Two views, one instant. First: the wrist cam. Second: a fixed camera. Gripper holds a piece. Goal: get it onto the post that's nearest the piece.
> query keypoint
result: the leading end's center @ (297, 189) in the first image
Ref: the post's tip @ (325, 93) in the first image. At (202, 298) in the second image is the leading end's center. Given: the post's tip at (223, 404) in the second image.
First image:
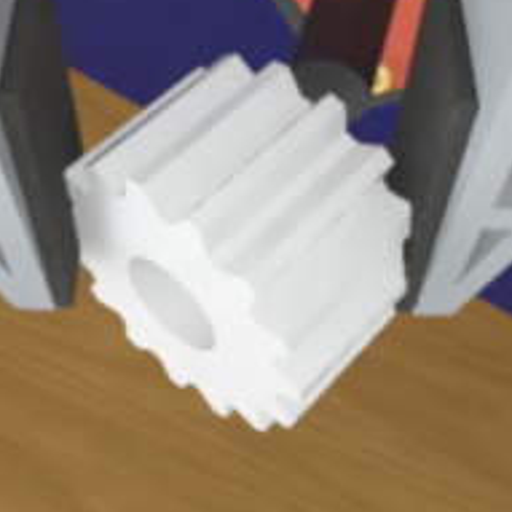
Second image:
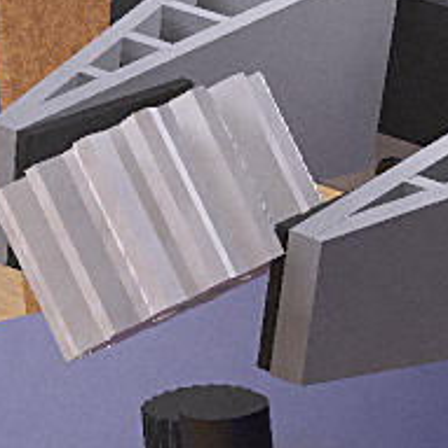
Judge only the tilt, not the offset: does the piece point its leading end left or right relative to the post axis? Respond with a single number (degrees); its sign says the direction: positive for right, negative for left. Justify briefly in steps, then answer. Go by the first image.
Leading end at (297, 189)
10 mm back along its center line: (232, 248)
If it were straight, that would be at (272, 268)
The difference has a component of 45.0 px left
At about 10.29 px/mm, that's 45.0 / 10.29 = 4.4 mm
Its back end leans asin(4.4 / 10) = 26° that way, so its leading end points right
Answer: 26

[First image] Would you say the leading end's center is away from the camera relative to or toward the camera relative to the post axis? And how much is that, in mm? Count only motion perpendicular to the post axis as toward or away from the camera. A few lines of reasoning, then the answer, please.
The first image: leading end at (297, 189), post at (325, 93)
The second image: leading end at (202, 298), post at (223, 404)
Let g be the gap along the axis, d the offset away from the first image's camera, and s the offset to the right in the first image
s ≈ 0.1 mm
In the first image it looks 10.1 mm out along the axis: 0.73 g + 0.68 d = 10.1
In the second image it looks 11.4 mm out along the axis: 0.95 g - 0.22 d - 0.21 s = 11.4
Solving: g = 12.4 mm, d = 1.6 mm
Answer: Away, 1.6 mm
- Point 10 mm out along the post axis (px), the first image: (304, 162)
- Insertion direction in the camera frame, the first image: [0.27, -0.80, 0.54]
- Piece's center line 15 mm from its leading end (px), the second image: (141, 170)
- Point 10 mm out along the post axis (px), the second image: (214, 315)
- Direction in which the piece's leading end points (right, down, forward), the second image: [0.43, 0.90, -0.05]
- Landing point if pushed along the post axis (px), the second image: (214, 409)
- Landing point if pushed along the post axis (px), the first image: (323, 103)

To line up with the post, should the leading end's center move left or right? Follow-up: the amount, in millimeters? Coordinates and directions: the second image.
Right, 1.1 mm

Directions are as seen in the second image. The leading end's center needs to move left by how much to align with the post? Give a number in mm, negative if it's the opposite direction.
-1.1

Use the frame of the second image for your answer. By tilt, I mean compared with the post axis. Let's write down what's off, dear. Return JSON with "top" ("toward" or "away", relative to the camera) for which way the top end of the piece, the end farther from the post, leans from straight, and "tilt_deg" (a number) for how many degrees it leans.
{"top": "away", "tilt_deg": 17}

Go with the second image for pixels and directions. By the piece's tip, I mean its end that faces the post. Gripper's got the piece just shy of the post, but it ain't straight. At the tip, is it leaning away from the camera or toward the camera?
Toward

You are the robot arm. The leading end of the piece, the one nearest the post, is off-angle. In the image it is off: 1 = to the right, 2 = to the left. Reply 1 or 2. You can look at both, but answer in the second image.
1

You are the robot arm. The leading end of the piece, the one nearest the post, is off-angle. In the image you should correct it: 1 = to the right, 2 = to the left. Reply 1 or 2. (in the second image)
2
